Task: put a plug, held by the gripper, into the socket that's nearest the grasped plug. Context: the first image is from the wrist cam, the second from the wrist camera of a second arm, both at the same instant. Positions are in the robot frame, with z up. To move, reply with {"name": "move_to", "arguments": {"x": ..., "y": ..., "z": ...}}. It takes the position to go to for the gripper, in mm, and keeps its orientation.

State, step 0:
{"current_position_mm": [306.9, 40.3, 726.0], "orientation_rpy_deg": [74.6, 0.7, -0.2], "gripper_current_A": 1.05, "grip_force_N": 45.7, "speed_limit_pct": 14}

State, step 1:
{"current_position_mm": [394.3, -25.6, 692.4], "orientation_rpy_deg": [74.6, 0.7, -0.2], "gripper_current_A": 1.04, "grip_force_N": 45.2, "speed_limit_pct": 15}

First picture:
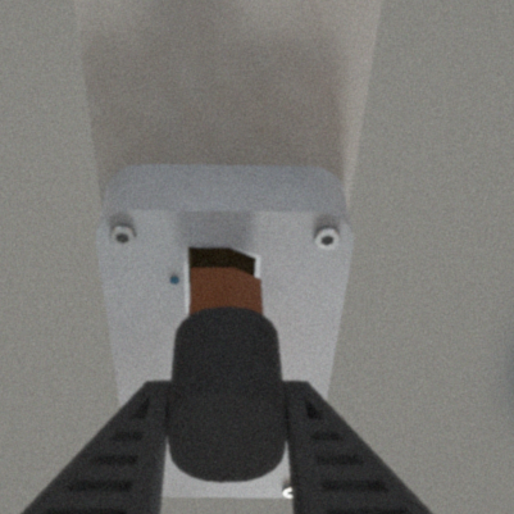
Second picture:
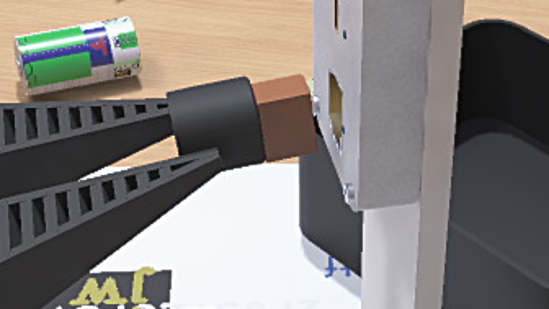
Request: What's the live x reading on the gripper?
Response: 394.3 mm
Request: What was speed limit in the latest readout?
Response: 15%
